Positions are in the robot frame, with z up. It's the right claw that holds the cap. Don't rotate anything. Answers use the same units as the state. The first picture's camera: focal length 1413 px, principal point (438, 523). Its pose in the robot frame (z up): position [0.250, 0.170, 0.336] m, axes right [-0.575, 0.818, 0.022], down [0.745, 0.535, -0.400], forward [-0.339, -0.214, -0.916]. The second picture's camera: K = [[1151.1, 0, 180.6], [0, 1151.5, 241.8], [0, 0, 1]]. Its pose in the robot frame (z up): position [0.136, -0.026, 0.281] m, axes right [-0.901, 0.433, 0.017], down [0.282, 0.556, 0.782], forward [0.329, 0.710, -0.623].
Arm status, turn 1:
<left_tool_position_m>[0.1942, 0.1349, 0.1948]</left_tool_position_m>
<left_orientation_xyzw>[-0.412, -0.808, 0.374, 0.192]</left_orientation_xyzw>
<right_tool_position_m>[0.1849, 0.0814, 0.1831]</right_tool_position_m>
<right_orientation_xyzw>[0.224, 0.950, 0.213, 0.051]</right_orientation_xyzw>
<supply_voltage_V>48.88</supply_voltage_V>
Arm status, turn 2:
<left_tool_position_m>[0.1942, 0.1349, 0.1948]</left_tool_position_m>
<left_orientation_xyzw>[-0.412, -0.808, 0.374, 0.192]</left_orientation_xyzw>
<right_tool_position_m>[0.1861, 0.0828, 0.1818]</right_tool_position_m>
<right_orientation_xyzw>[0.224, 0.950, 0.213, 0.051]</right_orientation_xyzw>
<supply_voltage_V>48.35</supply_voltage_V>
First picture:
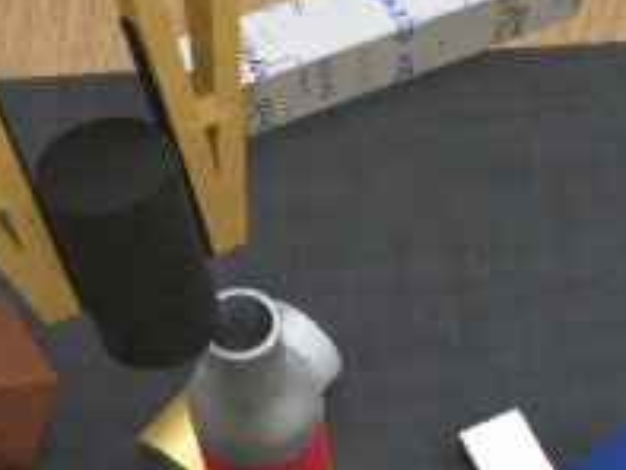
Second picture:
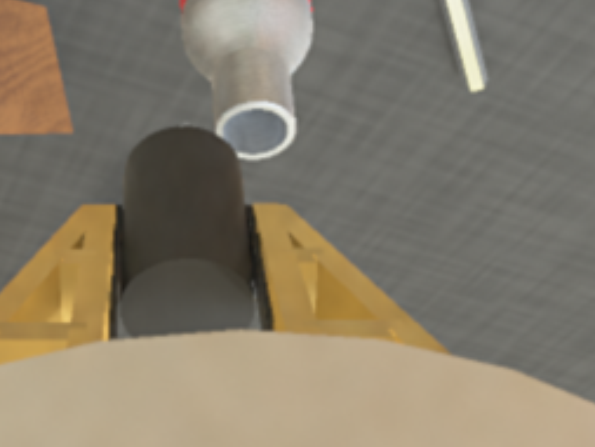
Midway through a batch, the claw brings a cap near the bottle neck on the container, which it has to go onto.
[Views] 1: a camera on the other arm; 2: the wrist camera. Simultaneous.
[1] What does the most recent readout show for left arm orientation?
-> [-0.412, -0.808, 0.374, 0.192]
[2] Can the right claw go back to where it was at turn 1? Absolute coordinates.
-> [0.1849, 0.0814, 0.1831]
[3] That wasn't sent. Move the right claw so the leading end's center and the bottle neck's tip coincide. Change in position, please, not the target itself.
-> [-0.0096, 0.0046, -0.0079]
